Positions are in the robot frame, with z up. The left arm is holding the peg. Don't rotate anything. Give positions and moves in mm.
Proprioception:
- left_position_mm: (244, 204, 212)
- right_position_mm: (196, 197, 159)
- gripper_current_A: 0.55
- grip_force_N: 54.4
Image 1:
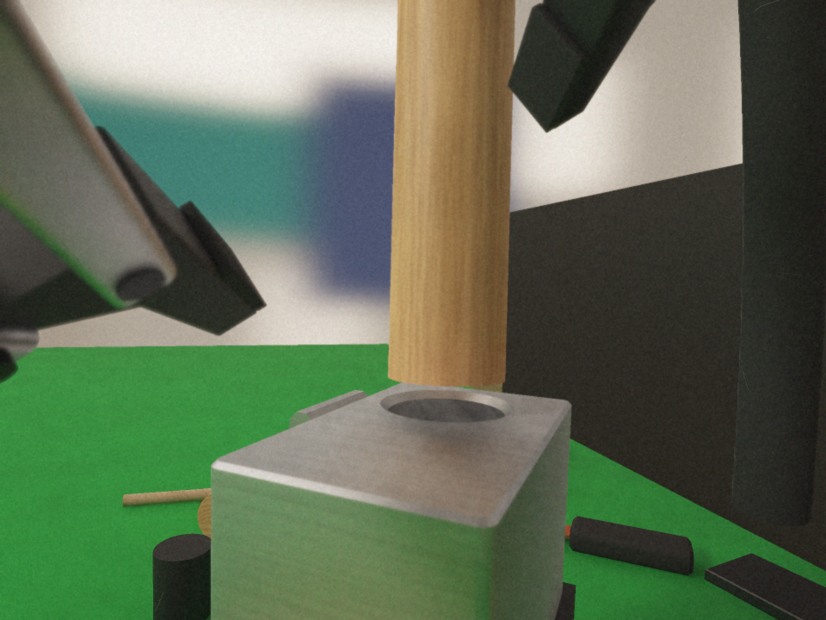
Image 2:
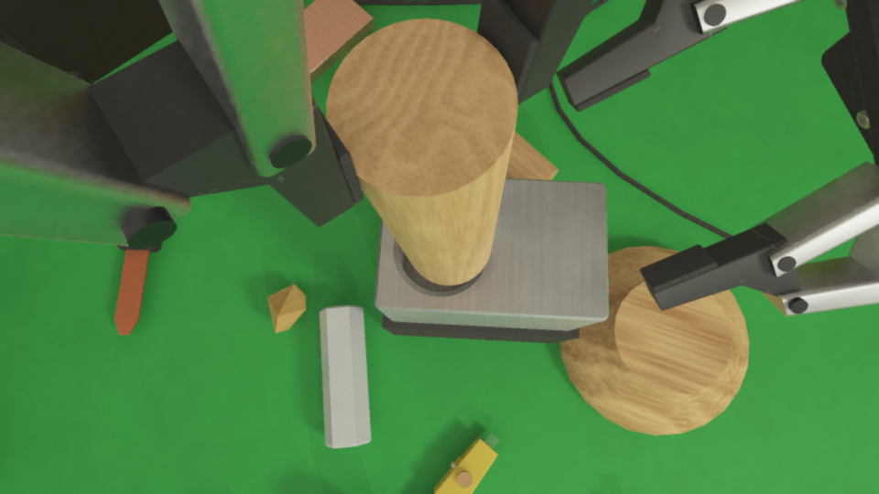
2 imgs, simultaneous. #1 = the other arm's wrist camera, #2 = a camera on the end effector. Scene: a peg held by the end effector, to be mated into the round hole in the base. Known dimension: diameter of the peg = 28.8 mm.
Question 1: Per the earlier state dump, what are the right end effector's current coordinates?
(196, 197, 159)
